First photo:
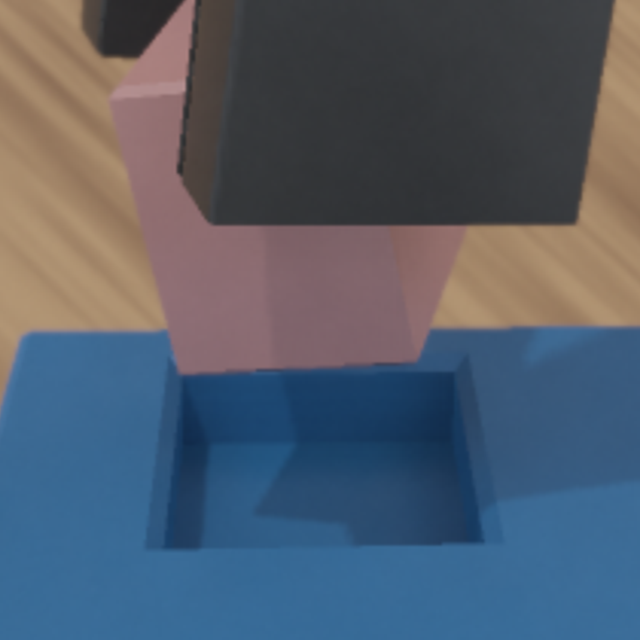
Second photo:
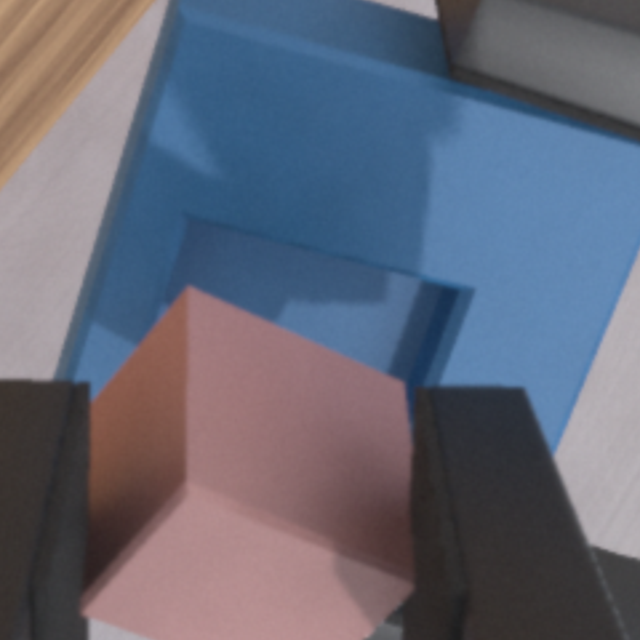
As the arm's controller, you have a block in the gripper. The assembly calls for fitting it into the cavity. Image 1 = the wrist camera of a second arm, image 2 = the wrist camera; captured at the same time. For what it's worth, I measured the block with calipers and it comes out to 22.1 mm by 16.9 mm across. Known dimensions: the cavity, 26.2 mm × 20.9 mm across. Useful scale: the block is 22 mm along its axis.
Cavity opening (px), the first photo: (322, 441)
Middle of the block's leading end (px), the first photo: (338, 289)
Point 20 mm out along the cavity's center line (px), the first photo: (326, 175)
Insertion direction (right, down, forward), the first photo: [-0.03, 0.97, 0.24]
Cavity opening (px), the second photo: (292, 356)
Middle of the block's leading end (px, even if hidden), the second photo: (244, 390)
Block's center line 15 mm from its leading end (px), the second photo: (248, 528)
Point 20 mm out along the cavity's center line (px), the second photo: (298, 486)
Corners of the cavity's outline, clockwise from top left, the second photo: (188, 225), (461, 295), (391, 479), (126, 416)
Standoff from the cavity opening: 9.4 mm
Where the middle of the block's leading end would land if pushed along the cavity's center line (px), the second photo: (245, 333)
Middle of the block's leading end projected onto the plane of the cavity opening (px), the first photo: (336, 408)

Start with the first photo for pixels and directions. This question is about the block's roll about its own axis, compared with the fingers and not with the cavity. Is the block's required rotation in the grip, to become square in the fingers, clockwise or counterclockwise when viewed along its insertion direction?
Counterclockwise

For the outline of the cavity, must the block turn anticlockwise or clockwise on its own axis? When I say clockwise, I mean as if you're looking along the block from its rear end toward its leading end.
Anticlockwise

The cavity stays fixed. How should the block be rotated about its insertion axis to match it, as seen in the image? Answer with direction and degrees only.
counterclockwise 16 degrees

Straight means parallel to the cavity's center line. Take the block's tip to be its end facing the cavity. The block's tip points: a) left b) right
b

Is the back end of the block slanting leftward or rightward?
It slants leftward.

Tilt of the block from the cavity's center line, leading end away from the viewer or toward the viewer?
Away

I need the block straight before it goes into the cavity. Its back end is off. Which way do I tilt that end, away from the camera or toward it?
Away from the camera.

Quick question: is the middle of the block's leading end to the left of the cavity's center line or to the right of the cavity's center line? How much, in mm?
1.0 mm right

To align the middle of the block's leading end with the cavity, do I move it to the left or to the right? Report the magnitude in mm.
1.0 mm left

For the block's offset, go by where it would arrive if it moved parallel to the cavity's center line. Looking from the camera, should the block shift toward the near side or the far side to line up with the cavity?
Near side

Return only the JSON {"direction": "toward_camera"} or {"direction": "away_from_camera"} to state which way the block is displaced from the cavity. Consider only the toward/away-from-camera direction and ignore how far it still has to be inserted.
{"direction": "away_from_camera"}
